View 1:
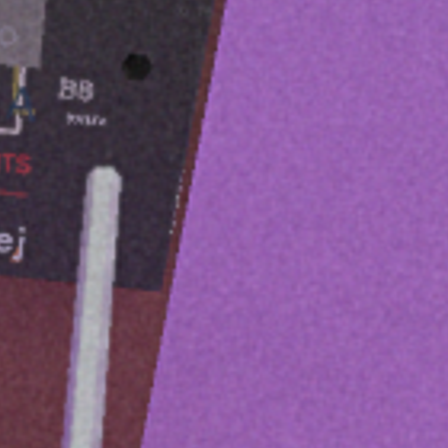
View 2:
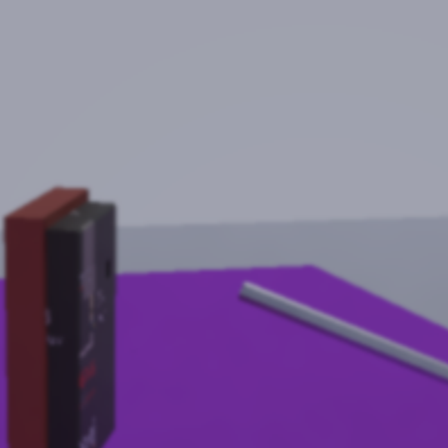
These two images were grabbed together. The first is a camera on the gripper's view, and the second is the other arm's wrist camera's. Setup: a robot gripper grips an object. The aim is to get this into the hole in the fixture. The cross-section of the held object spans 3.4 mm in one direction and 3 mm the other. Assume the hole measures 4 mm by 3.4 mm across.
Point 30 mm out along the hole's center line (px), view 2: [273, 277]
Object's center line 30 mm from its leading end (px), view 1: [83, 426]
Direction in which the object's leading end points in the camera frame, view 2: [-0.93, -0.38, -0.03]
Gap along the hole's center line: 25 mm
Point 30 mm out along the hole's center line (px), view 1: [142, 189]
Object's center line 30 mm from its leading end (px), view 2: [397, 354]
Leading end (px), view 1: [103, 175]
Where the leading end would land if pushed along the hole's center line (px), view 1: [105, 78]
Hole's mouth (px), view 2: [108, 269]
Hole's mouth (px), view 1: [136, 67]
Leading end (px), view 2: [241, 290]
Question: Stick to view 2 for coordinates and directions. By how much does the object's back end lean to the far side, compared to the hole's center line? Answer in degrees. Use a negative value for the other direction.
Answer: 3
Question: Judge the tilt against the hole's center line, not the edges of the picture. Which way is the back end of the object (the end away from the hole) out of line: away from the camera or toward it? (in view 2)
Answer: Away from the camera
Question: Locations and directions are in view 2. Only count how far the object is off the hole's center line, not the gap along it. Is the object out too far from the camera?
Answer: No
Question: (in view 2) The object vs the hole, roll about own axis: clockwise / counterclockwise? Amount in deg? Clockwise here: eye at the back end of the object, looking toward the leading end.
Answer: Can't tell exactly from this view: probably between 13° clockwise and 15° counterclockwise. I'd look again from closer, or from another side.
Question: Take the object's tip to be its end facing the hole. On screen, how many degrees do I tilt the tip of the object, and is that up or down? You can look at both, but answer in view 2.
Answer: 19°, down
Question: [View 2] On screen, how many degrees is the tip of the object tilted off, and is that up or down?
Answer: 19°, up
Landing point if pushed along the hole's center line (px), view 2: [103, 283]
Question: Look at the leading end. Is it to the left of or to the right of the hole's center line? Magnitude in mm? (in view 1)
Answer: Left, 4 mm
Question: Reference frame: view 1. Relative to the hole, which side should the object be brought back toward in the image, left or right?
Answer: Right
